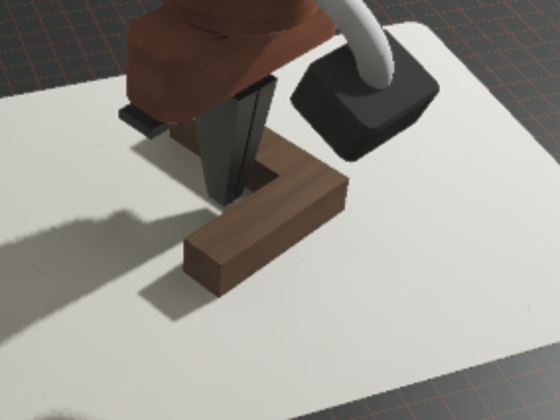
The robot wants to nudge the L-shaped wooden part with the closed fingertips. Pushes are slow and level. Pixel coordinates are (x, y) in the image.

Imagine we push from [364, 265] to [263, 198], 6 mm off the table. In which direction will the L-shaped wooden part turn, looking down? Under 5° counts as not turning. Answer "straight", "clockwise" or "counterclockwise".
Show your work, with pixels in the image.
In the image, it goes mostly left.
The center of mass is at [253, 185]. Projected to the push's height, it's at [252, 193].
The push's line passes through the center of mass.
Pushing left, through the center of mass, slides it with almost no turn.
Answer: straight
